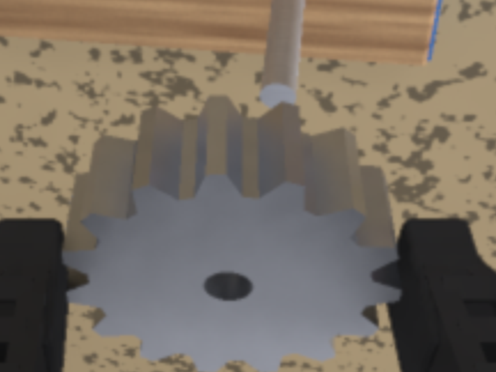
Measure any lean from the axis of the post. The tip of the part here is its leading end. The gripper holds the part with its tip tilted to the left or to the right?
The tip is tilted to the left.
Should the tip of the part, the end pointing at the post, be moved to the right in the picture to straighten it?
Yes
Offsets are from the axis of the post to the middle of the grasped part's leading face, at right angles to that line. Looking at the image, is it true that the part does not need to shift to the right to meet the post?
No
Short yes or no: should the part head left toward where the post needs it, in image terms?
No
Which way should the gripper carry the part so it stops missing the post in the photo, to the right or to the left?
It should carry it to the right.
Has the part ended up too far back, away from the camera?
Yes
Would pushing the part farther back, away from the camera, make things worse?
Yes
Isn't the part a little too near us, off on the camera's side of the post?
No
